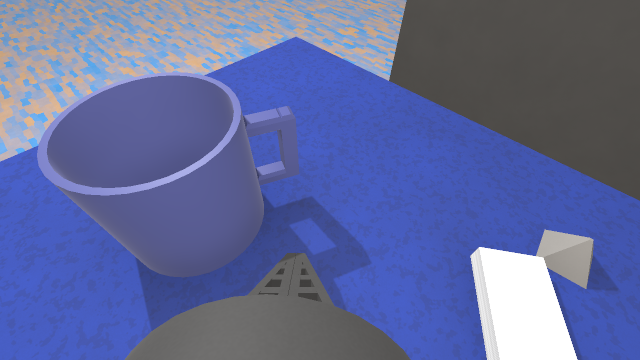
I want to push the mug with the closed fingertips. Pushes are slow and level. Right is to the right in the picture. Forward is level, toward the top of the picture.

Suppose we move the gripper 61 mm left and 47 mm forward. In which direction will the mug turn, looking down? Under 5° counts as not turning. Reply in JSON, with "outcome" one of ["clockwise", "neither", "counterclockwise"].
{"outcome": "neither"}

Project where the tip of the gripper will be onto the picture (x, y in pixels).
(199, 187)

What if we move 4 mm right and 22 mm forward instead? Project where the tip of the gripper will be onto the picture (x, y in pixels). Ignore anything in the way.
(305, 224)

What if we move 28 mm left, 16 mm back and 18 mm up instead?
(224, 280)

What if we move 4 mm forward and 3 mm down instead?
(296, 257)

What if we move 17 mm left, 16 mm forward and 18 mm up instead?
(262, 214)

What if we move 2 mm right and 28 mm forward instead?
(302, 214)

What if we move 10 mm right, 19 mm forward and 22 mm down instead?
(316, 246)
